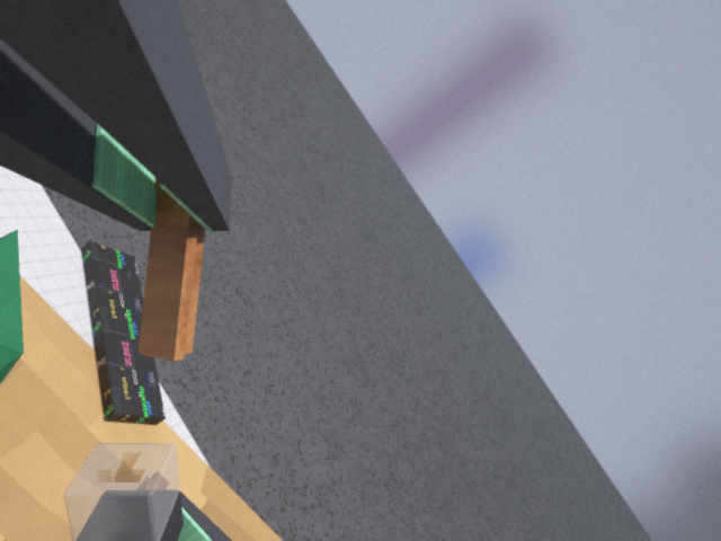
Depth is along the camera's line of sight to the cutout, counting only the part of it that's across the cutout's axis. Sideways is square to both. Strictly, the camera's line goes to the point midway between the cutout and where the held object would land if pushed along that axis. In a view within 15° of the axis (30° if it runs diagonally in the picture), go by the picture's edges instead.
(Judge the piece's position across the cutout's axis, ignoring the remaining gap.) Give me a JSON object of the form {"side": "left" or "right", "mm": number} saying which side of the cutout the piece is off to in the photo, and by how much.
{"side": "right", "mm": 12.6}
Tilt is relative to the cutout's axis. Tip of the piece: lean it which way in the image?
Right
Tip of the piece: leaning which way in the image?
Left
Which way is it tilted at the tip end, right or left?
left
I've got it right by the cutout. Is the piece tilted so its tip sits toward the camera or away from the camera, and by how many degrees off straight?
Tip toward the camera, 12°
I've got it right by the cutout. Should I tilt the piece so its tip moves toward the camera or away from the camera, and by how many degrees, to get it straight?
Tip away from the camera, 12°
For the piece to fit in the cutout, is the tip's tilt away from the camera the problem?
No
